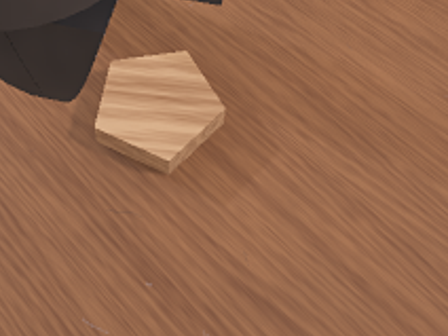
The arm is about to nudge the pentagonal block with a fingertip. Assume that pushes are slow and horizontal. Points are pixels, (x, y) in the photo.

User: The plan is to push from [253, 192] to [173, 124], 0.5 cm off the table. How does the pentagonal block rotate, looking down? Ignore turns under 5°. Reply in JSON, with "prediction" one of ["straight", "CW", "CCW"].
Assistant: {"prediction": "straight"}
